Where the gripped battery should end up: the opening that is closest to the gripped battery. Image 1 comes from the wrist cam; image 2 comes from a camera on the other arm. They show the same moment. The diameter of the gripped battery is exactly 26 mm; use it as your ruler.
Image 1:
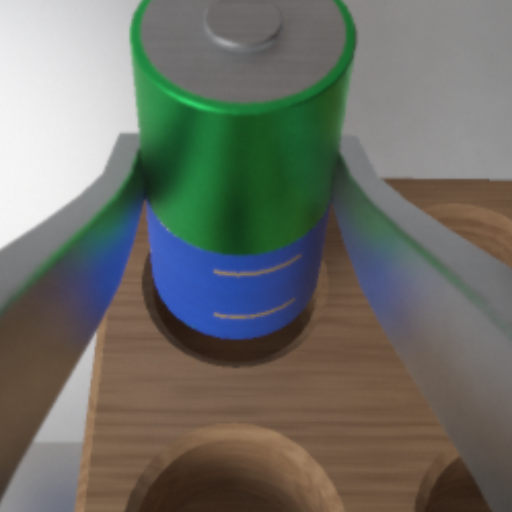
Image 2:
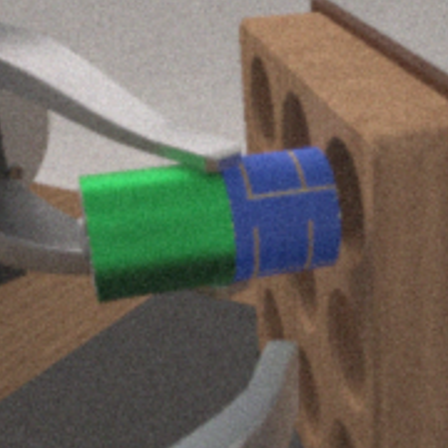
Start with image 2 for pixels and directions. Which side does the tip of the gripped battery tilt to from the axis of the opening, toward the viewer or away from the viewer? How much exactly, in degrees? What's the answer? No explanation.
0.0°
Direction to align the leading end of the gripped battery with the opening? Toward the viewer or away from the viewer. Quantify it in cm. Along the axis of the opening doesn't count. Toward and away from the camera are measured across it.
0.0 cm
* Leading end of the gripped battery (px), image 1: (235, 261)
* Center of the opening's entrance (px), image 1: (235, 277)
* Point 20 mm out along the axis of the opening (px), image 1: (237, 204)
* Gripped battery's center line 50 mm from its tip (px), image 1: (242, 26)
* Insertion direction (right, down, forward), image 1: [0.00, 0.71, 0.70]
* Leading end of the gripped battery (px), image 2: (324, 206)
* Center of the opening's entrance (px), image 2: (342, 203)
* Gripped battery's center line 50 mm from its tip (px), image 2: (87, 240)
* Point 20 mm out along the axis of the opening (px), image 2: (253, 216)
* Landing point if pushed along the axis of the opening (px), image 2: (343, 204)
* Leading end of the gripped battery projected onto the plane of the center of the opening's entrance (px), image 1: (235, 276)
